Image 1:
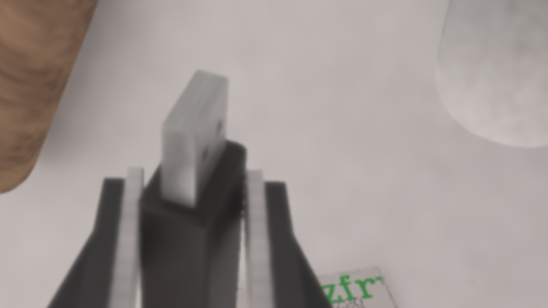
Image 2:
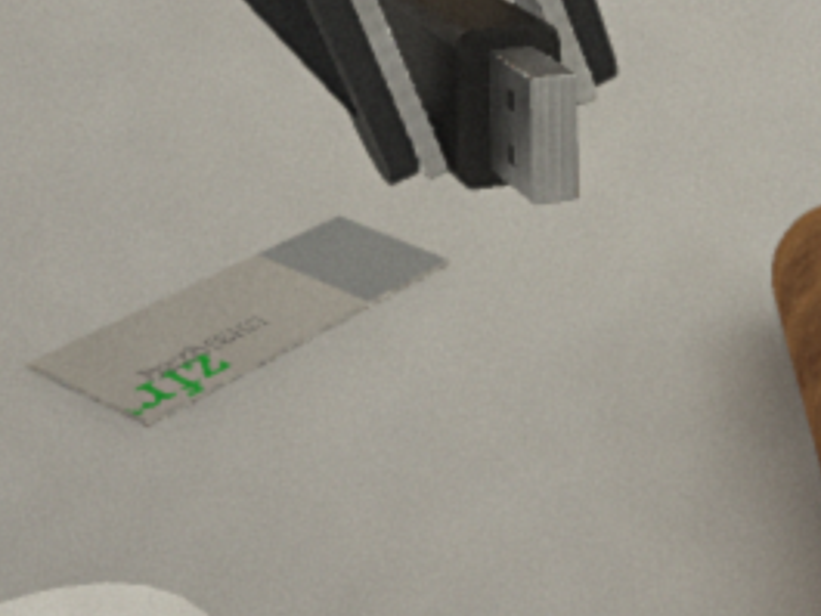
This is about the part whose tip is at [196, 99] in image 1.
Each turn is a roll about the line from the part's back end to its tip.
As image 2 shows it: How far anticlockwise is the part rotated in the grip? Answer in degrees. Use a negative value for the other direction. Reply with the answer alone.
-20

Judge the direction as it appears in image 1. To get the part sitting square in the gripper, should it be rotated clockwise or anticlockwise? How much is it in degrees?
20° anticlockwise
